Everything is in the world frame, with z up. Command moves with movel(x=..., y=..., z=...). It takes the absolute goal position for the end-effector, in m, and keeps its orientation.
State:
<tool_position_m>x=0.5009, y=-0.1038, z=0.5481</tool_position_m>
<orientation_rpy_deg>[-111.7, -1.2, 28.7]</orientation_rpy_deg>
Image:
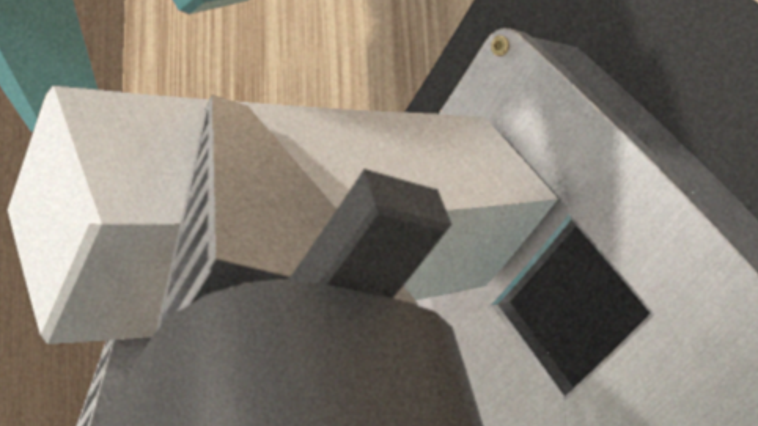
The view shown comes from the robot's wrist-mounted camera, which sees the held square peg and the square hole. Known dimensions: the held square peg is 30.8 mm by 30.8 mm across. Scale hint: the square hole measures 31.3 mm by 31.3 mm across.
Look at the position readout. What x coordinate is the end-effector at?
0.5009 m
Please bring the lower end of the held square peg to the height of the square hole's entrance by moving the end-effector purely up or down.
movel(x=0.5009, y=-0.1038, z=0.5452)
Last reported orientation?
[-111.7, -1.2, 28.7]
